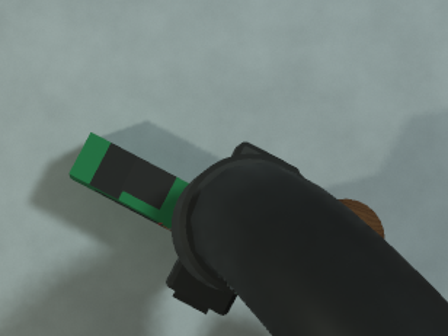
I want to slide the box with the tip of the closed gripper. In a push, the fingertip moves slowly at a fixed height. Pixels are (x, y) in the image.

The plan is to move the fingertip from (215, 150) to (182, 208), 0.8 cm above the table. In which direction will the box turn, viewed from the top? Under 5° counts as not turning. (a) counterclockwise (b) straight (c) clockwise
c
